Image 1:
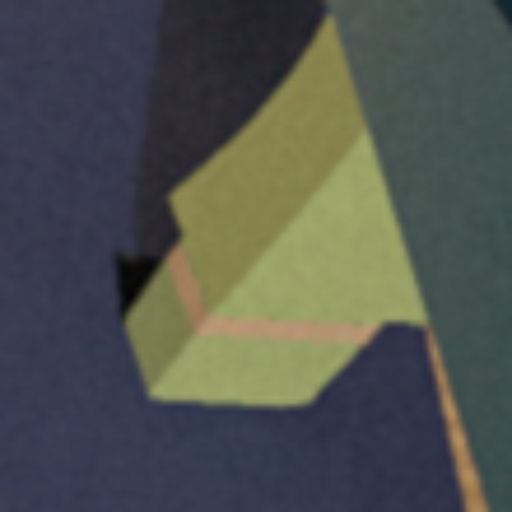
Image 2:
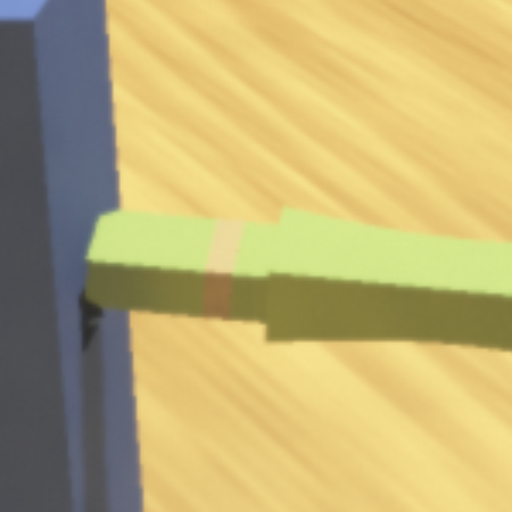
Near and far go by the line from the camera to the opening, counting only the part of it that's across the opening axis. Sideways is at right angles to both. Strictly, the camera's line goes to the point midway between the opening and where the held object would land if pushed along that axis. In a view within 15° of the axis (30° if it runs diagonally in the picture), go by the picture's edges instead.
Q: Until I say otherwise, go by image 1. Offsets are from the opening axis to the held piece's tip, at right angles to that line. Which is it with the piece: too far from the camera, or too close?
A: Too close to the camera, 4.5 mm.

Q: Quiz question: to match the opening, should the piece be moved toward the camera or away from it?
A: Away from it

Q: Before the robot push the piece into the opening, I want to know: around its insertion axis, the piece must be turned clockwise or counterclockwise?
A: Clockwise

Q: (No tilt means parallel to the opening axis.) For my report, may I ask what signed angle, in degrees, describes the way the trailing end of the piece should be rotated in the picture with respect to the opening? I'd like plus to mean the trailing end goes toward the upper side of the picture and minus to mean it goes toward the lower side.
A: -7°

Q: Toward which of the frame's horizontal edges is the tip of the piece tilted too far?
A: Toward the bottom edge

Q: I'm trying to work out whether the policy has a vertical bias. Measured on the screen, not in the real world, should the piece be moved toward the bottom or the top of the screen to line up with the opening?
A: Top
